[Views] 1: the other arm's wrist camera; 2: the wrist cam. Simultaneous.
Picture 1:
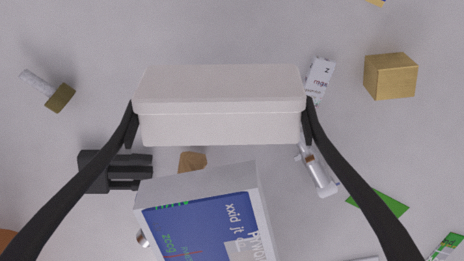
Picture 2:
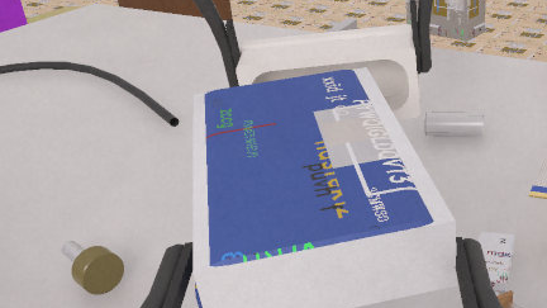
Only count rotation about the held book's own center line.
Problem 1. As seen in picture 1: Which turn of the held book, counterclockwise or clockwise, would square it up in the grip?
counterclockwise
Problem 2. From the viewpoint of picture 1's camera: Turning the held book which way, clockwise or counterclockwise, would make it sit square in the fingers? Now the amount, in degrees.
counterclockwise, 4.7°
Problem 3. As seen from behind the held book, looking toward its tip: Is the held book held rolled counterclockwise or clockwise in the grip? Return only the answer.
counterclockwise
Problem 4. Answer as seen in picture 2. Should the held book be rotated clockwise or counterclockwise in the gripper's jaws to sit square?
clockwise
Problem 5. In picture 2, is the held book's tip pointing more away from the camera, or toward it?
away
